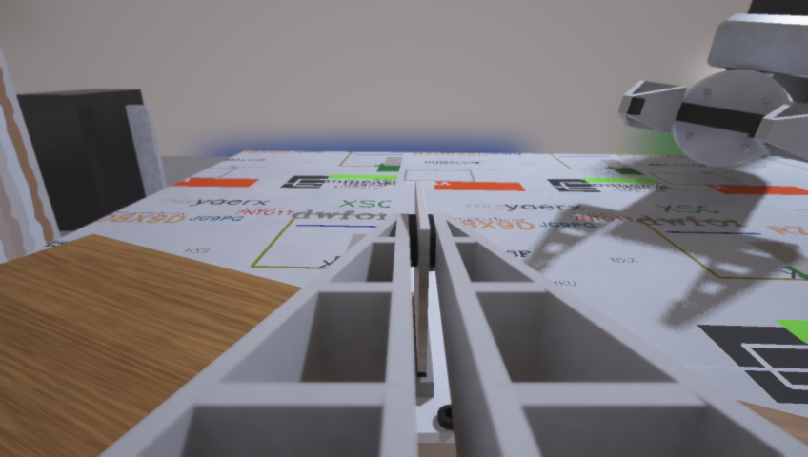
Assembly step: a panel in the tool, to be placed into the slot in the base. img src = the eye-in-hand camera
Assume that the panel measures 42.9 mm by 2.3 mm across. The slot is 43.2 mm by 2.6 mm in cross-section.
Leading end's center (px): (419, 325)
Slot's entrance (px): (419, 329)
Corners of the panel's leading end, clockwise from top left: (414, 290), (420, 290), (426, 372), (417, 372)
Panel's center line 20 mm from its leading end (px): (420, 267)
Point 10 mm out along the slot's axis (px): (419, 301)
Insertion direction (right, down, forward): [0.00, 0.93, 0.36]
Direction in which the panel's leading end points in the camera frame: [0.00, 0.93, 0.36]
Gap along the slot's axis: 2 mm
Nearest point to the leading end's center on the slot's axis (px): (419, 325)
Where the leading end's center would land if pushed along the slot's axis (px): (419, 329)
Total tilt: 0°
